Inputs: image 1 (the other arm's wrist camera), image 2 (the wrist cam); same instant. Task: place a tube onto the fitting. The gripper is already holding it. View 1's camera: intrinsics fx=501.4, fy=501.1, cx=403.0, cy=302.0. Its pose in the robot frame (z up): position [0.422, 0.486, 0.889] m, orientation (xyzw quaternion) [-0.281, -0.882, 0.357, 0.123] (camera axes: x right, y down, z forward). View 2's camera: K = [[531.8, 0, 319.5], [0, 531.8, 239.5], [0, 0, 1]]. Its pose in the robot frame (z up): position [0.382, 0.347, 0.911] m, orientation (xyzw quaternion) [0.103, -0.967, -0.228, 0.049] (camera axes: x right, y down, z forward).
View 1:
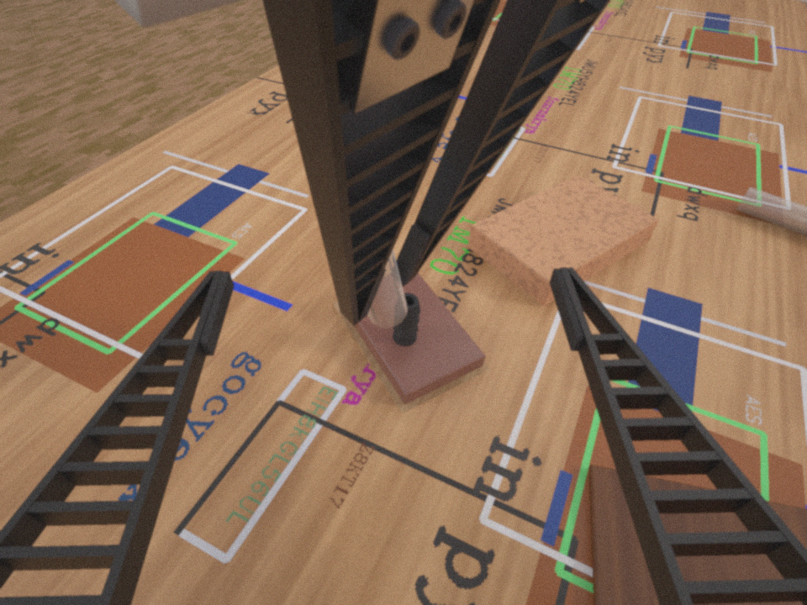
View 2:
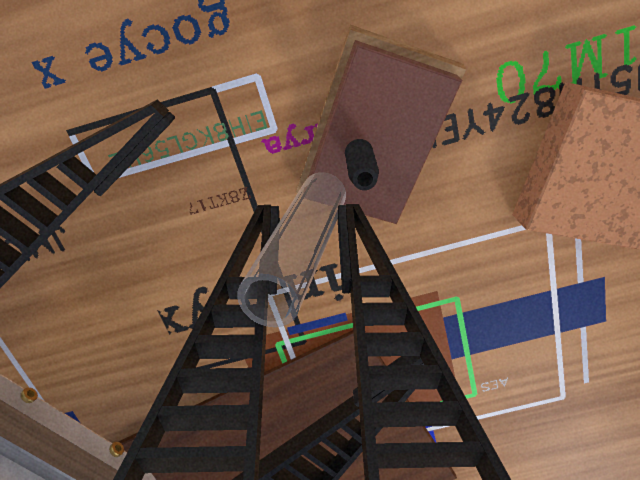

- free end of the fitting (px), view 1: [408, 300]
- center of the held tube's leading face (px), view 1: [387, 311]
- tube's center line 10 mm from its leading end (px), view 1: [382, 293]
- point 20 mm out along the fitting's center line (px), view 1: [412, 257]
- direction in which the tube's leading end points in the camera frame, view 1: [0.13, 0.52, 0.84]
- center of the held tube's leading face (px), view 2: [324, 193]
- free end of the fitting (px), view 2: [365, 179]
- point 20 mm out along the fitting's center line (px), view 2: [372, 212]
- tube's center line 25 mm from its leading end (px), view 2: [302, 235]
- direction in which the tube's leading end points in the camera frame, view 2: [0.21, -0.47, 0.86]
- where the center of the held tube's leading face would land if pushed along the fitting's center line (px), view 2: [323, 183]
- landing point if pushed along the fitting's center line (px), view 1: [387, 322]
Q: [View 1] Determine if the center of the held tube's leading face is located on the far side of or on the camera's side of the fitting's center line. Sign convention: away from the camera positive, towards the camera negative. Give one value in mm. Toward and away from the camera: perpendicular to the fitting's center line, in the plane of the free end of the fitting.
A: -10
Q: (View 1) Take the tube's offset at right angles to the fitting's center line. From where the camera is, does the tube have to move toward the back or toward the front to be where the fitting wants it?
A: back
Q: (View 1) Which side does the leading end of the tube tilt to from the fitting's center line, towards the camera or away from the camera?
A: away
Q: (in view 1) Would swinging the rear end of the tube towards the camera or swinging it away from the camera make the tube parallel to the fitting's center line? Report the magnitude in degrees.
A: 9° away
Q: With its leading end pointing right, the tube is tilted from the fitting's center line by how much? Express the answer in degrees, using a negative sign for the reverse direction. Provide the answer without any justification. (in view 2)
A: 13
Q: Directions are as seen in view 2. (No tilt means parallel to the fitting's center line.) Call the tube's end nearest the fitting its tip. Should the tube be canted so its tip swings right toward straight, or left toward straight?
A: Left
